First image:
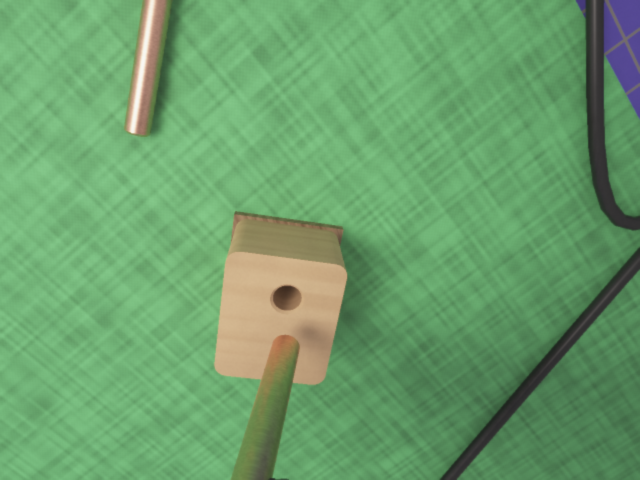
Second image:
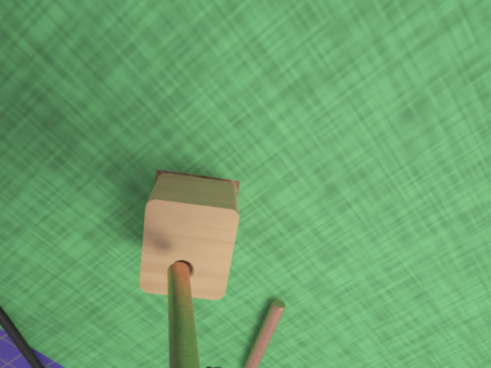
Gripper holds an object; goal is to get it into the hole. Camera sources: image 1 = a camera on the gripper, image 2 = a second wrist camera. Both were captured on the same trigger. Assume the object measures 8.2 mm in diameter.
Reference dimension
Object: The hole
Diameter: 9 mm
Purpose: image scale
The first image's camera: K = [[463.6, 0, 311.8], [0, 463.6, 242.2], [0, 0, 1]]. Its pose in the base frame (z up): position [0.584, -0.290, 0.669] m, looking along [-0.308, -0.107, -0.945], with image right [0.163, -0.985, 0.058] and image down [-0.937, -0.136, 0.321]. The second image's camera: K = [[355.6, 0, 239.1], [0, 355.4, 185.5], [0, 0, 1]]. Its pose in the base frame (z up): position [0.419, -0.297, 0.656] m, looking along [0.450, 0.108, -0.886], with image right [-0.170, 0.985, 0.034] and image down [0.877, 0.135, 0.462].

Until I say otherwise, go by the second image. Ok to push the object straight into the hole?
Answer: Not yet. Tilt the object's rear end 8° to the left and 2° away from the viewer, pivoting on its tip. Move the object 1.4 mm to the right and 8.5 mm away from the viewer. Then push it straight in.
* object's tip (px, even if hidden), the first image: (286, 344)
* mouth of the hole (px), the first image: (287, 299)
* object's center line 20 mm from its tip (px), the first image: (274, 391)
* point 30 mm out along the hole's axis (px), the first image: (286, 359)
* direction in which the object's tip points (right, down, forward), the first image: [0.10, -0.39, 0.91]
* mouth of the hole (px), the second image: (181, 270)
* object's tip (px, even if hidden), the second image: (178, 269)
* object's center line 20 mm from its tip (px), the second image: (180, 305)
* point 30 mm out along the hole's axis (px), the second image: (172, 323)
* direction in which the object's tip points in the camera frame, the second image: [-0.19, -0.38, 0.90]
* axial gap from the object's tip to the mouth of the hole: 11.4 mm
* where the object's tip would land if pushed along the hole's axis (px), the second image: (181, 252)
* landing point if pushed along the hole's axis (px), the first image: (286, 323)
